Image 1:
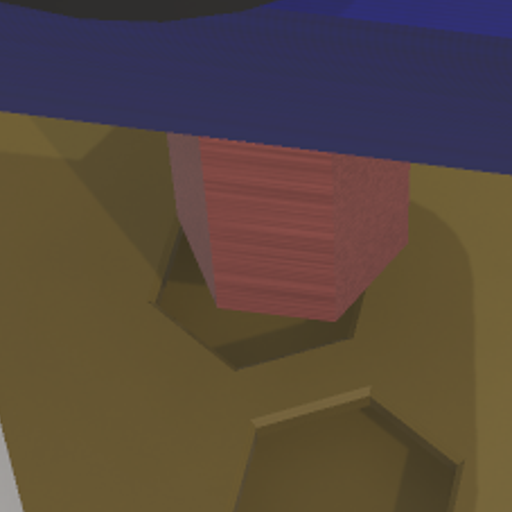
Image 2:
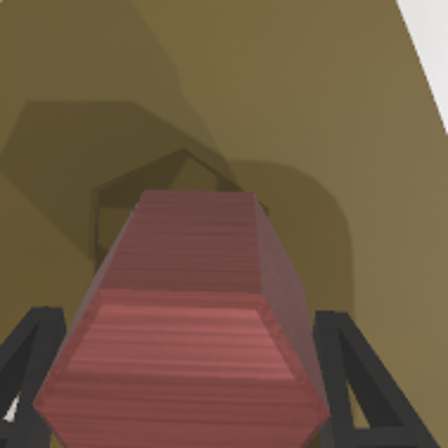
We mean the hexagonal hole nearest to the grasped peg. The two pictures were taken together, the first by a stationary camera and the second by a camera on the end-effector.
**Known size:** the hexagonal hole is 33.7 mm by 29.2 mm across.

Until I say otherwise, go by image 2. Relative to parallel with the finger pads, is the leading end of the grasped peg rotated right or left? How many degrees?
1° right
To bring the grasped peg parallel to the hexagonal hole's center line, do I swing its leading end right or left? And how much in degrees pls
1° right
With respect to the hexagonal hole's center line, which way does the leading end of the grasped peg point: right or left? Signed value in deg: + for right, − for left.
-1
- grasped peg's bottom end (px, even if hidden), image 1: (292, 234)
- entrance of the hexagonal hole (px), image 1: (264, 269)
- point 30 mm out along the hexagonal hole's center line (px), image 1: (251, 147)
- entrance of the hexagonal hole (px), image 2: (174, 247)
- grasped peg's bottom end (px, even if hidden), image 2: (198, 275)
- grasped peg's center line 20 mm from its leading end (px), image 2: (190, 329)
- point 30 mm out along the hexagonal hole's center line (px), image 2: (153, 317)
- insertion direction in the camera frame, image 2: [0.05, -0.38, 0.93]
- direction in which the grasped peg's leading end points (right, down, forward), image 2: [0.03, -0.38, 0.92]
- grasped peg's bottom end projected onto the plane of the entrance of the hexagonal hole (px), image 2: (202, 253)
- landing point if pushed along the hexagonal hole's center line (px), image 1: (296, 277)
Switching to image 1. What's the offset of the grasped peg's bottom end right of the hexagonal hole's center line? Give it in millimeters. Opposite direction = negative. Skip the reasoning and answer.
+4.6
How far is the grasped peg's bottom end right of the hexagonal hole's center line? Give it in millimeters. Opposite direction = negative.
+4.6
